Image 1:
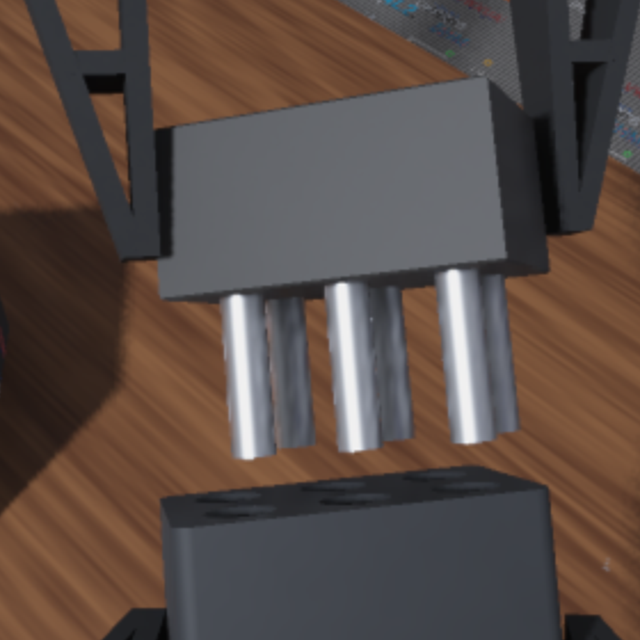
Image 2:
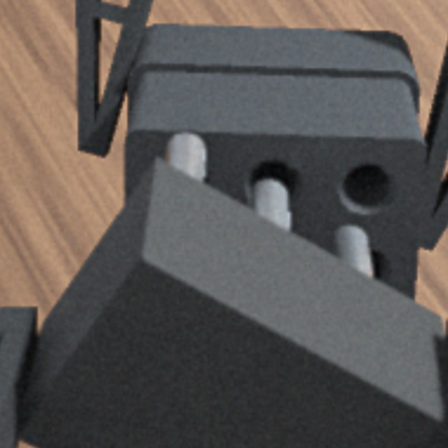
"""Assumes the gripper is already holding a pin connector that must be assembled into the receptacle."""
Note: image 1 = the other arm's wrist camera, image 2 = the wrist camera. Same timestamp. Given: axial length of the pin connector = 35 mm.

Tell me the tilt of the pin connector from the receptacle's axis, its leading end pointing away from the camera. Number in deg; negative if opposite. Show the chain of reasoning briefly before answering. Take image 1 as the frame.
If it were straight, the pin connector would be seen about 85° from end-on
It's seen about 87° from end-on
Its rear end leans 87 - 85 = 2° away from the camera, so its leading end points towards the camera
Final answer: -2
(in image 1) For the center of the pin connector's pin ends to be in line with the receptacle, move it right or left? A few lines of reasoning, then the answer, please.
Leading end at [378, 443], receptacle at [343, 492]
Gap along the axis ≈ 5.0 mm
Pushed straight in, it lands at [382, 491]
Its miss has a component of 38.9 px right
Scale that way ≈ 9.26 px/mm
Offset = 38.9 / 9.26 = 4.2 mm
Final answer: left
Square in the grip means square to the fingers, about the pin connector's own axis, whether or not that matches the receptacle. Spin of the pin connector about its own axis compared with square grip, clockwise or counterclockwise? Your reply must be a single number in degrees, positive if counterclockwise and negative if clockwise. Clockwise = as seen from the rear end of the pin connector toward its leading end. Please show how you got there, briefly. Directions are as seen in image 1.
Across its leading end, its midline runs from [262, 452] to [502, 435]
Square in the fingers, that would run from [253, 456] to [498, 431]
So it's rolled about 31° clockwise
Final answer: -31
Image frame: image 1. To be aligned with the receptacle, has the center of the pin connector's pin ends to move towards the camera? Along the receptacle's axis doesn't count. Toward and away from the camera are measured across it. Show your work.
Image 1: leading end at [378, 443], receptacle at [343, 492]
Image 2: leading end at [242, 232], receptacle at [272, 226]
Let g be the gap along the axis, d the offset away from image 1's camera, and s the offset to the right in image 1
s ≈ 4.2 mm
In image 1 it looks 4.8 mm out along the axis: 0.99 g + 0.13 d = 4.8
In image 2 it looks 0.6 mm out along the axis: 0.51 g + 0.83 d - 0.22 s = 0.6
Solving: g = 5.0 mm, d = -1.2 mm
Final answer: no
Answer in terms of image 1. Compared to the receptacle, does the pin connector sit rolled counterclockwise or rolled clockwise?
clockwise
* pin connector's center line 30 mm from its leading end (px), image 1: [354, 170]
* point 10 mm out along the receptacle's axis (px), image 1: [336, 399]
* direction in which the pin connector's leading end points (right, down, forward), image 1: [0.09, 0.99, -0.13]
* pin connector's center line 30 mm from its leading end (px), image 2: [239, 397]
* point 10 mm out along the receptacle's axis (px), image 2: [272, 270]
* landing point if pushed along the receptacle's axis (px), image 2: [242, 211]
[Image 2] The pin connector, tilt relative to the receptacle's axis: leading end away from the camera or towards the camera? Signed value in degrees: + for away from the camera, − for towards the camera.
-2
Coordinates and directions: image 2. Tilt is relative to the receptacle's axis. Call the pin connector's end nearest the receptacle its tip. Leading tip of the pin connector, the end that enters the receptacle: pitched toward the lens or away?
Toward the lens
